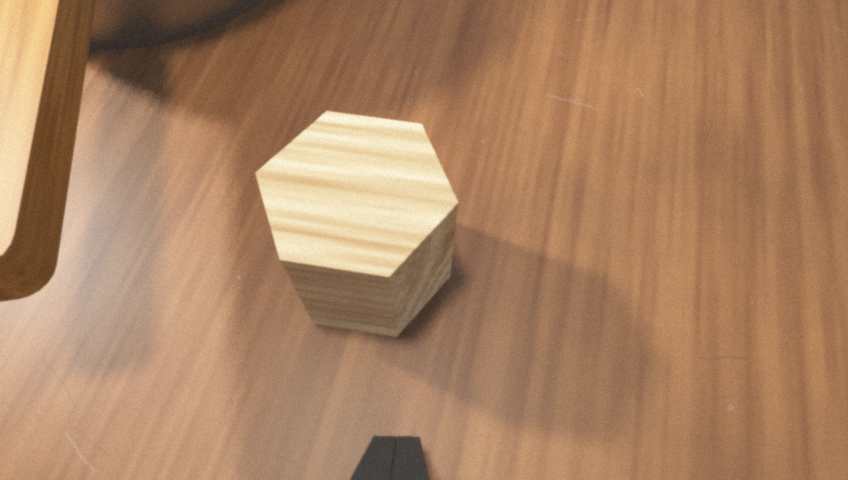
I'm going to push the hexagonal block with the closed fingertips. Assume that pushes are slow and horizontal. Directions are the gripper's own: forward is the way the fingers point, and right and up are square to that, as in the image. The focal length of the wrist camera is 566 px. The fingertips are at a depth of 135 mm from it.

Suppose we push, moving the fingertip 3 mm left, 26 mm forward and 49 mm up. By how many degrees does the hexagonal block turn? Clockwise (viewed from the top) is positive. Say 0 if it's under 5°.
-20

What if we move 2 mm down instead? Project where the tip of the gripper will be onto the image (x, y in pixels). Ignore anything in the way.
[396, 479]

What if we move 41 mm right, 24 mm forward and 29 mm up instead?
[547, 334]

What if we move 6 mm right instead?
[421, 471]
